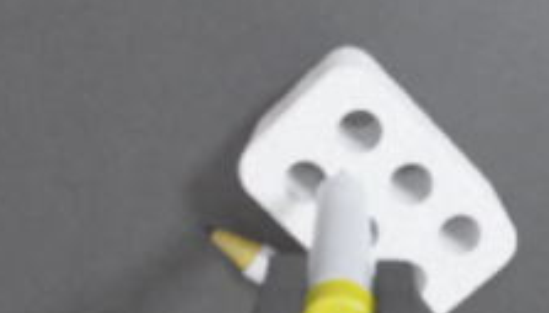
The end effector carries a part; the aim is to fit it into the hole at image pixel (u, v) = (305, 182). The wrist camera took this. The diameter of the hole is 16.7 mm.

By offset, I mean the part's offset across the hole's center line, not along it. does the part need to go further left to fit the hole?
yes
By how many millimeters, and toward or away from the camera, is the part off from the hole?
10.2 mm toward the camera.
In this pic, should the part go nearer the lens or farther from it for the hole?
Farther
